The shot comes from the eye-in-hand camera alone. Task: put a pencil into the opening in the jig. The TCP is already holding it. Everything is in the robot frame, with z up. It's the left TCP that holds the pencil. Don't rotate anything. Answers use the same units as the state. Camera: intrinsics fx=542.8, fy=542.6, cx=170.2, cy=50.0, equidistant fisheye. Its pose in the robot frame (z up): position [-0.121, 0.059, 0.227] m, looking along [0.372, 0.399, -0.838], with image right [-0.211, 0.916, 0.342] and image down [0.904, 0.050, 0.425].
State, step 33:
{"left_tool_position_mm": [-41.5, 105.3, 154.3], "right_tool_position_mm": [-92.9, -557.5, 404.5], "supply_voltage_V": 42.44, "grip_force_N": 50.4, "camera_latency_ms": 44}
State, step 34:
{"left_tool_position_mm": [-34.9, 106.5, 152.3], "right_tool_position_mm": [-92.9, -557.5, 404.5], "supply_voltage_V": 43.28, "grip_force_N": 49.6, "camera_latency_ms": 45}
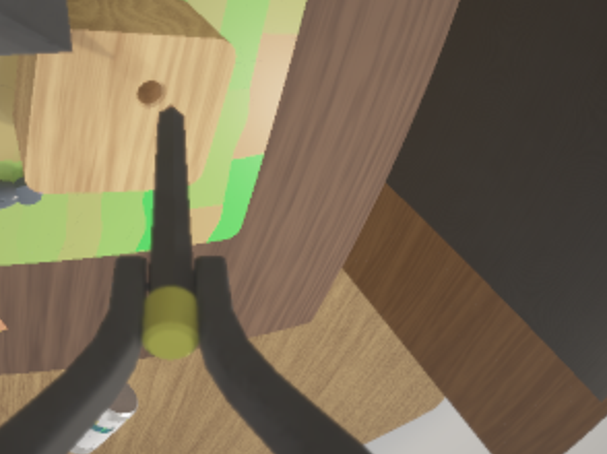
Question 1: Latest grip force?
49.6 N
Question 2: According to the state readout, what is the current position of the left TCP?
[-34.9, 106.5, 152.3]
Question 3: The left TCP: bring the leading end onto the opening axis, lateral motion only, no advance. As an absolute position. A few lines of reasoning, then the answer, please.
Now at [-34.9, 106.5, 152.3]
Move by [3.1, -2.9, 0.0]
x: -34.9 + 3.1 = -31.8
y: 106.5 - 2.9 = 103.6
z: 152.3 + 0.0 = 152.3
=> [-31.8, 103.6, 152.3]
